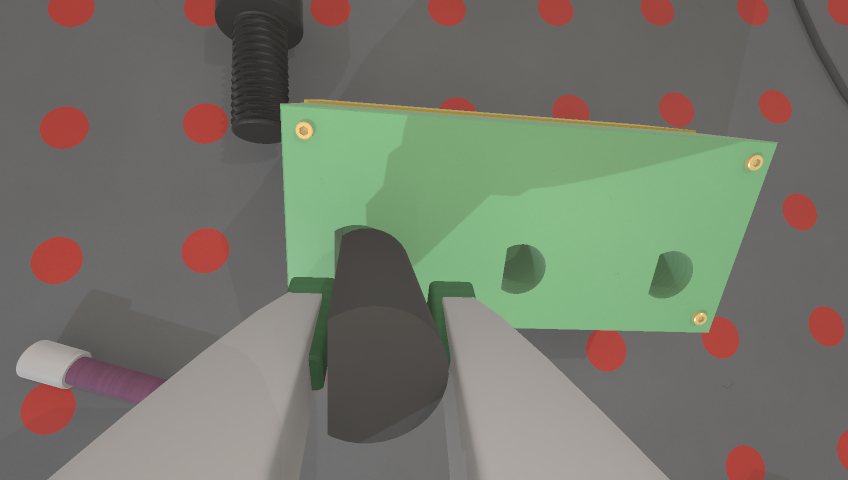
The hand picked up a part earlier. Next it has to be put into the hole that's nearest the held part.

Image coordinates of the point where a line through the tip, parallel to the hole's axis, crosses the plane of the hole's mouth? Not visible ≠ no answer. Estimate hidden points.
(368, 257)

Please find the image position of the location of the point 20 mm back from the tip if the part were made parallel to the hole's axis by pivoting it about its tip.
(361, 312)

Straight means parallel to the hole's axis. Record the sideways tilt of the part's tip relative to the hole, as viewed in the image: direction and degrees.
Left, 3°

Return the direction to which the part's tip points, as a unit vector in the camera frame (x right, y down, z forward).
[-0.15, -0.25, 0.95]

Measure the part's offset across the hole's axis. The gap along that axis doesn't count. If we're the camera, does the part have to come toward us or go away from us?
away from us

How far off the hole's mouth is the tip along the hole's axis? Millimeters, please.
8.6 mm

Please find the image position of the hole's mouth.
(358, 263)

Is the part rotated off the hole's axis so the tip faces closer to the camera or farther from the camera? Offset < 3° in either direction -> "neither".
Farther

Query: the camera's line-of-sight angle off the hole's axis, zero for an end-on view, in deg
23

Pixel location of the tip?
(367, 270)
